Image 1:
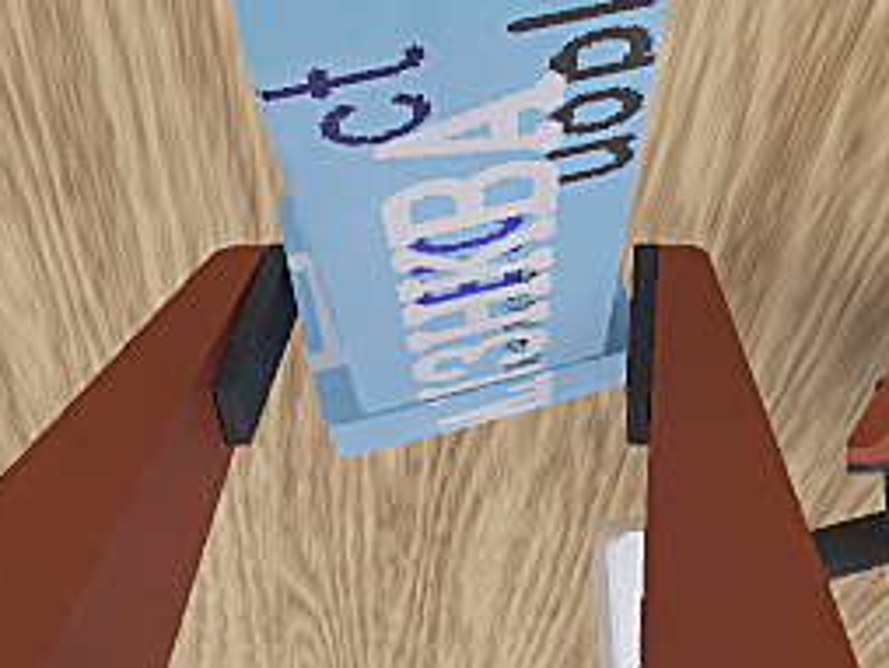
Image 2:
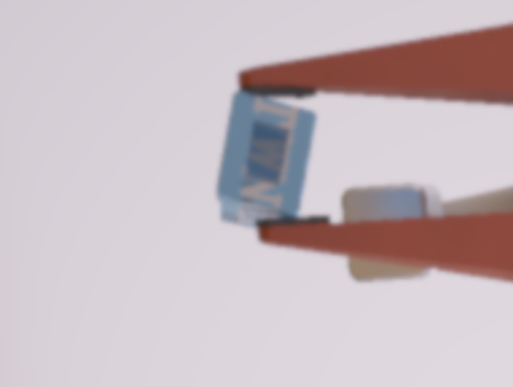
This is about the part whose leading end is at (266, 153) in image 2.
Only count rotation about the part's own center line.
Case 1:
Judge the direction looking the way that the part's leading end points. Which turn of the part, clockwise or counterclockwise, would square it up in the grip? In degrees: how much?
clockwise, 17°
